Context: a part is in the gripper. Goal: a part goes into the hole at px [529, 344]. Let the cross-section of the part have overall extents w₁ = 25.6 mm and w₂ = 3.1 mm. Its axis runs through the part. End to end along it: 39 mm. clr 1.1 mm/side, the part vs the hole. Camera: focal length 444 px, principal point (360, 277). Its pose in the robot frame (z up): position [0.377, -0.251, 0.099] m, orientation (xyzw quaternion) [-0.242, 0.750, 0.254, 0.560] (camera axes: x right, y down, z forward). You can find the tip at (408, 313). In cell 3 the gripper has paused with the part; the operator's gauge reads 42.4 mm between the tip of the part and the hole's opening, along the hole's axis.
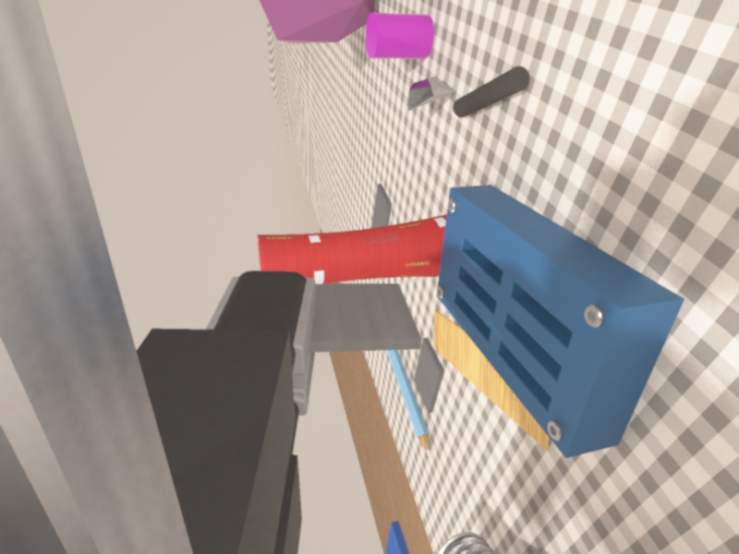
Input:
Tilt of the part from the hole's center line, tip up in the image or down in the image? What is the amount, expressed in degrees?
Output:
down, 7.0°

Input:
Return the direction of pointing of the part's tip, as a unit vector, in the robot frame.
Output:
[-0.14, 0.02, -0.99]

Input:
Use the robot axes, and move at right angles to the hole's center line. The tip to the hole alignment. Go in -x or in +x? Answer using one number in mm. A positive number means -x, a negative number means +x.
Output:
0.9

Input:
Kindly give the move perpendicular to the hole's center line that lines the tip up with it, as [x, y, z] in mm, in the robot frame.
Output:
[-0.9, 20.4, 0.0]

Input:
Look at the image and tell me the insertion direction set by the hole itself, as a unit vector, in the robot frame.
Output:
[0.00, 0.00, -1.00]

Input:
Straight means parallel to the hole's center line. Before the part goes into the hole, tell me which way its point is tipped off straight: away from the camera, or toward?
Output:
Toward

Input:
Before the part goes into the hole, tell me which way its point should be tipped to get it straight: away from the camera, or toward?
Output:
Away

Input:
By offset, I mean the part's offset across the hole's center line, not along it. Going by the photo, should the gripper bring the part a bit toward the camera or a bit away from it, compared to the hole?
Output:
A bit away from the camera, 15.4 mm.

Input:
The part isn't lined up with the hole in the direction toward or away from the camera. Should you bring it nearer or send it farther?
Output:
Farther

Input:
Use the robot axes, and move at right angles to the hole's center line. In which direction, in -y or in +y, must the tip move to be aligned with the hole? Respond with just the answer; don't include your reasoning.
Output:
+y
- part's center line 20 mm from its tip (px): (330, 314)
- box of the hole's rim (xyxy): [503, 312, 560, 381]
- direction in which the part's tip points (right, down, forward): [0.99, 0.00, 0.15]
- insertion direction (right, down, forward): [0.96, -0.11, 0.24]
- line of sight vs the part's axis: 75.3°
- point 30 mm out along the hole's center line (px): (439, 359)
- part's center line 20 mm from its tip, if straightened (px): (331, 323)
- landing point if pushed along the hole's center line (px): (551, 293)
